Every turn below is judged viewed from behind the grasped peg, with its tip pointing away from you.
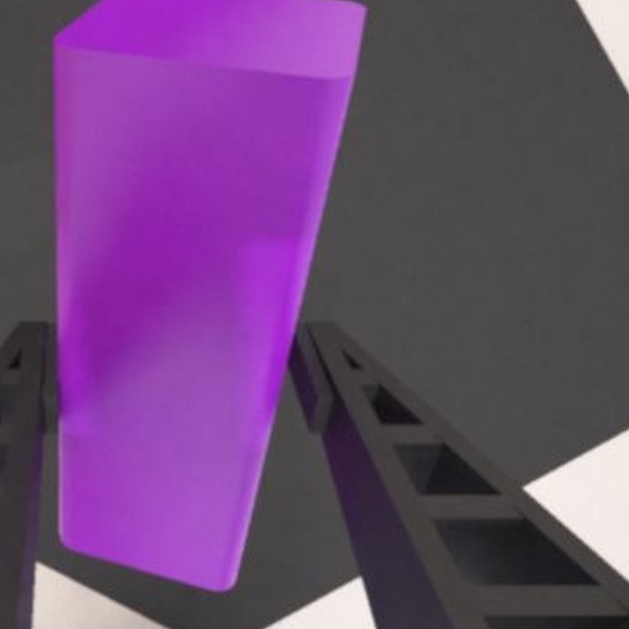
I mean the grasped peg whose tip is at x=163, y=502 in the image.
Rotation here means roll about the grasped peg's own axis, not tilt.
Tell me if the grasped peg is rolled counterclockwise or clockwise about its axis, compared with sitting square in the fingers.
clockwise
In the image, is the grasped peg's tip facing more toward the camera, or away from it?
away
